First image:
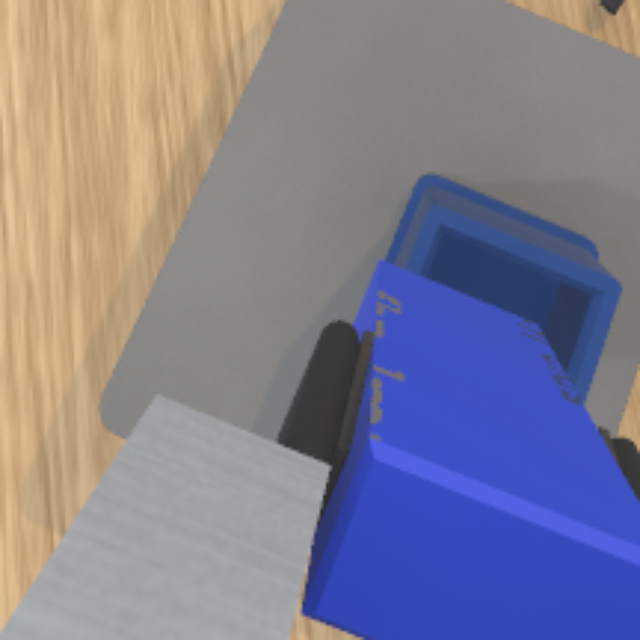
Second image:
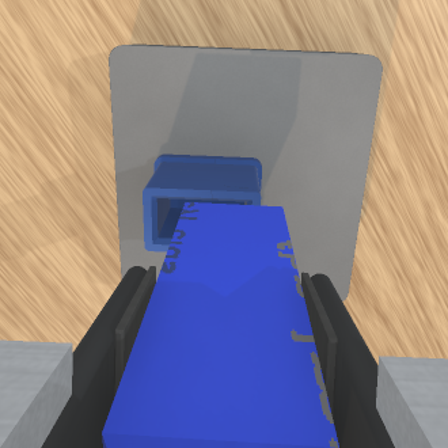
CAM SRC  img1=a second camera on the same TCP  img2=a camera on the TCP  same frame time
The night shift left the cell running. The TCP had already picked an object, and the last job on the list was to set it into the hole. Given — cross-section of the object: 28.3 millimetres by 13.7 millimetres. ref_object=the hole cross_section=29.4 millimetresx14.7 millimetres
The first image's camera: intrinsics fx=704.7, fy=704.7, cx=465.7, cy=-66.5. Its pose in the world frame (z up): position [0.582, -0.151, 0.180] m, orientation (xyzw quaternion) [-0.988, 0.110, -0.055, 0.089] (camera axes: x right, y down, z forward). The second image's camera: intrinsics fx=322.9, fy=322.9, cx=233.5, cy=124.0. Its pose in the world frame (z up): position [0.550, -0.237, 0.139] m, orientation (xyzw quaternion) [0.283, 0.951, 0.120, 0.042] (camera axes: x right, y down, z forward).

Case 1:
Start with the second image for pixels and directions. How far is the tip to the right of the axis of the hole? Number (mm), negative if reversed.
10
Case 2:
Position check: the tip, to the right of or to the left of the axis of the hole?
Right
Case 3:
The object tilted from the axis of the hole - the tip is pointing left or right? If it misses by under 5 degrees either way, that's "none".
none
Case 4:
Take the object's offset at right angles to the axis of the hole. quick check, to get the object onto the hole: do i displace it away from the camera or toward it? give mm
away from the camera, 6 mm
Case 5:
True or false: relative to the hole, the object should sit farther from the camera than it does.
True
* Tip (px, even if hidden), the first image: [442, 331]
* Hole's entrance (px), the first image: [504, 307]
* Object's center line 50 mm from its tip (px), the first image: [480, 525]
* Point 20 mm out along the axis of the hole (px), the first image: [523, 352]
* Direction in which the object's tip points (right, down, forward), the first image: [-0.10, 0.18, 0.98]
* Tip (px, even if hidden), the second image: [233, 223]
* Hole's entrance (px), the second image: [201, 222]
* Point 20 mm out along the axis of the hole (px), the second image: [193, 263]
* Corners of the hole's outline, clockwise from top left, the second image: [155, 200], [247, 204], [245, 244], [156, 240]
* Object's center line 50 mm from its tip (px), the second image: [222, 409]
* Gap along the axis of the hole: 8 mm
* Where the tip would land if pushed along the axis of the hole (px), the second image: [233, 209]
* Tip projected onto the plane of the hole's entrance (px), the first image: [439, 315]
